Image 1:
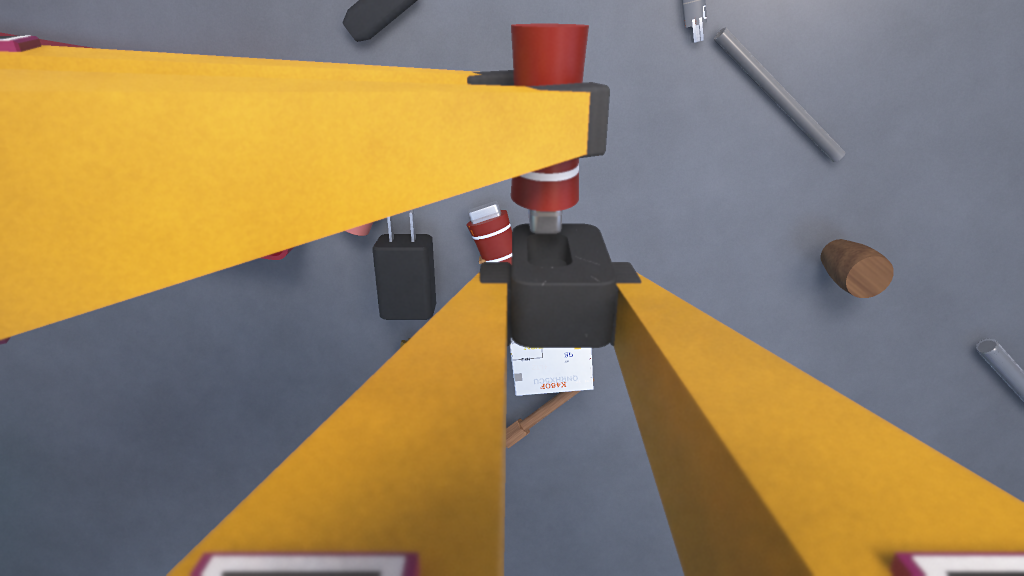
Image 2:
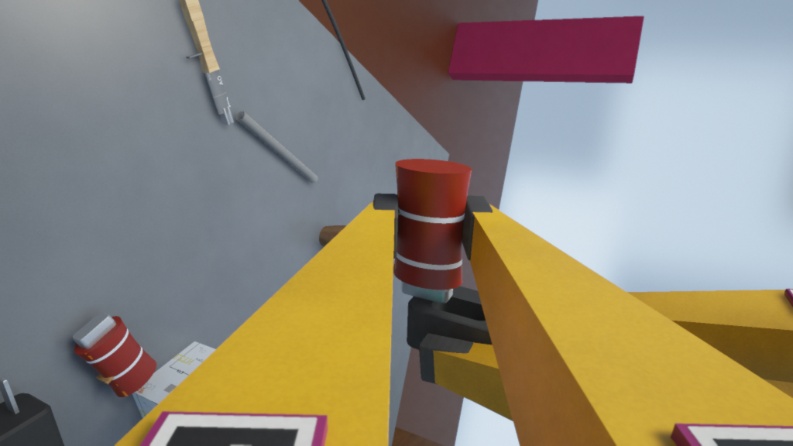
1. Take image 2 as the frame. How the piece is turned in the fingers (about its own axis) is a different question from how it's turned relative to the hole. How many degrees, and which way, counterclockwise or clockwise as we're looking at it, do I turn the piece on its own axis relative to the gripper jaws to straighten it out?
24.9 degrees counterclockwise
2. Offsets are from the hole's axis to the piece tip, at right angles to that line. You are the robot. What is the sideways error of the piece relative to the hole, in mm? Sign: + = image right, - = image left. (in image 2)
-12.6 mm
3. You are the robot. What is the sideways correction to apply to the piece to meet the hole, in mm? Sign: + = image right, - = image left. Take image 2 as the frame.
+12.6 mm
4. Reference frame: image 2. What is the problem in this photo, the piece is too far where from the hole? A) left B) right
A
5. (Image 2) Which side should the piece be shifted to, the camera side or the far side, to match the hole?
The camera side, 3.6 mm.
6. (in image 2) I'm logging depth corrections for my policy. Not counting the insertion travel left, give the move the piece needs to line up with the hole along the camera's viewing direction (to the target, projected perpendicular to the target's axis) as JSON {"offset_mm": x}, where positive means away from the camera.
{"offset_mm": -3.6}
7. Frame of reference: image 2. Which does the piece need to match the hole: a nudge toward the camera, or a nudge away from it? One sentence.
It needs a nudge toward the camera.
